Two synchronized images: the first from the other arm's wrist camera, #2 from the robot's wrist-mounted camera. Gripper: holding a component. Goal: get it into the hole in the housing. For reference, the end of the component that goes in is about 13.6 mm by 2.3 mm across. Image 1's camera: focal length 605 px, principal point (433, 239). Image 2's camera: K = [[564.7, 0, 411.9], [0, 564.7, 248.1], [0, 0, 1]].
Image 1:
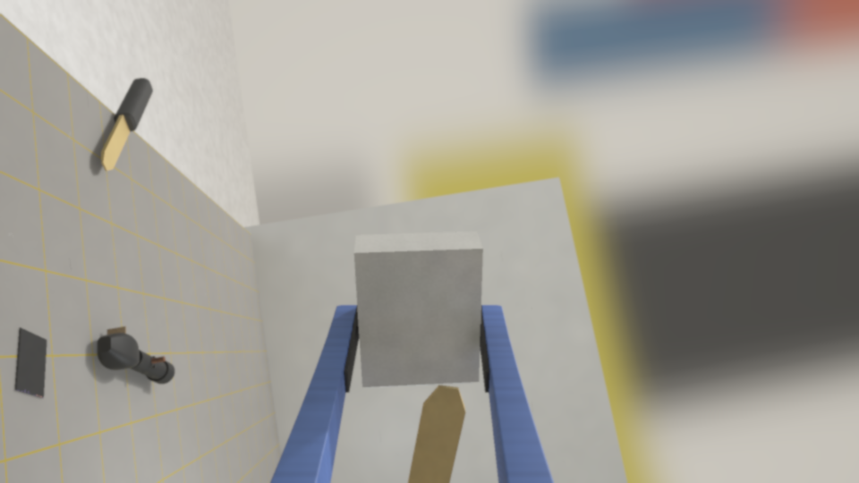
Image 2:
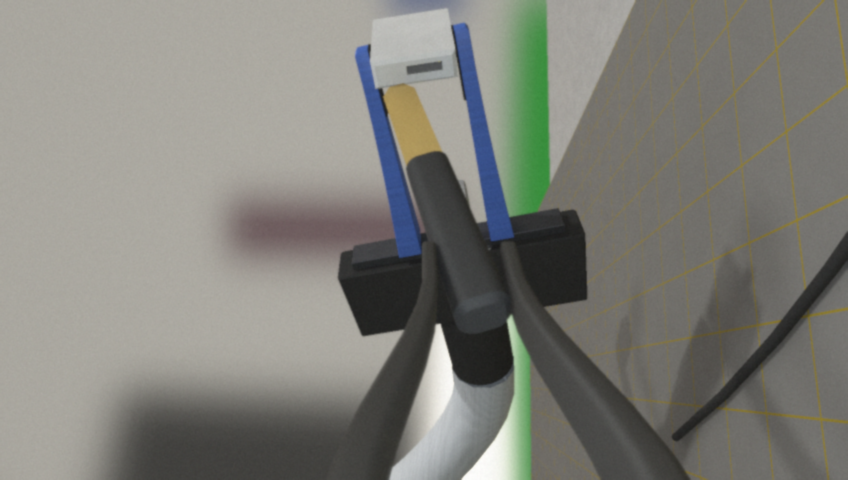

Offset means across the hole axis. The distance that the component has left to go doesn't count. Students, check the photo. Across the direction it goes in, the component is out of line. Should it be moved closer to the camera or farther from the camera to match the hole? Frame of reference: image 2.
Closer

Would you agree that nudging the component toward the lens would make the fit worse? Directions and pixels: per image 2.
No

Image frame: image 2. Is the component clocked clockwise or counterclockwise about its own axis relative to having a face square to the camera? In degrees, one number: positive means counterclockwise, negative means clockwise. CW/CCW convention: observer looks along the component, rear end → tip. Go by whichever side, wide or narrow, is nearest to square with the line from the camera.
-7

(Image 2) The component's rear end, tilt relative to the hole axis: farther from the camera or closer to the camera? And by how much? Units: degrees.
1° closer

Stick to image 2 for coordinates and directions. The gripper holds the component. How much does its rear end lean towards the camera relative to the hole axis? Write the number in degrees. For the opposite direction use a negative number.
1

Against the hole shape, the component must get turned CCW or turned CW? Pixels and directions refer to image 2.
CW

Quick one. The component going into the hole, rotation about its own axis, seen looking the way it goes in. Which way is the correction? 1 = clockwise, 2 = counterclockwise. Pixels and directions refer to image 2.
1

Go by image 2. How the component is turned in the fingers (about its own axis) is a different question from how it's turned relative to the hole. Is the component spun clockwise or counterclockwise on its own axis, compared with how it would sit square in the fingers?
Counterclockwise

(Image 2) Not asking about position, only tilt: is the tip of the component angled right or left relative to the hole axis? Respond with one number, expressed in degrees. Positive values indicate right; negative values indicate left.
-10

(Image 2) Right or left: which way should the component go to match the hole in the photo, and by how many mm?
Right, 12.4 mm

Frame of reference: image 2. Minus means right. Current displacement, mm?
12.4 mm

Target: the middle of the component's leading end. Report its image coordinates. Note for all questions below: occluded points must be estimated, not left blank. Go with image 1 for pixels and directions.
(448, 387)

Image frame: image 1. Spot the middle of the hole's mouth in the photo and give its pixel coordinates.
(406, 376)

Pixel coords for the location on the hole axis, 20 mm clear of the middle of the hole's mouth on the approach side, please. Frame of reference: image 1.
(407, 425)

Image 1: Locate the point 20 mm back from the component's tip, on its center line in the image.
(438, 437)

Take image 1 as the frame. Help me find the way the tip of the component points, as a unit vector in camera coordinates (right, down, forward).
[0.16, -0.91, -0.38]

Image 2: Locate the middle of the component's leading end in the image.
(396, 86)

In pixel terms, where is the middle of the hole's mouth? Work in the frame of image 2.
(424, 68)

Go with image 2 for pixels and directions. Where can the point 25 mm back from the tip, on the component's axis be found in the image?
(407, 114)

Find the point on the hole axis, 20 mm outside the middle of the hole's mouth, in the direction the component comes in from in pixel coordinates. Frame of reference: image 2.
(426, 90)

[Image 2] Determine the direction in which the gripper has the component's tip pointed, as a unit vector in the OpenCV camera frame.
[-0.19, -0.66, 0.73]

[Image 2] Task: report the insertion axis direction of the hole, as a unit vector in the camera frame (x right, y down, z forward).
[-0.02, -0.68, 0.73]

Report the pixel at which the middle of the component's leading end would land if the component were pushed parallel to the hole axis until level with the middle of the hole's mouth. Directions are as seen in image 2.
(396, 85)

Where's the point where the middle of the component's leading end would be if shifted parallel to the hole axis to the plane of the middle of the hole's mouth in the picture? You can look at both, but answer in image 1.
(448, 385)

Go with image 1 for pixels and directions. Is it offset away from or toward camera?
Toward

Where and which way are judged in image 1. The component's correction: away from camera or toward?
Away from the camera.

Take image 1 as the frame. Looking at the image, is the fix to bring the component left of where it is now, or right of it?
The fix is to bring it left.

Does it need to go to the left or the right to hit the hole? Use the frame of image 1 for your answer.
left
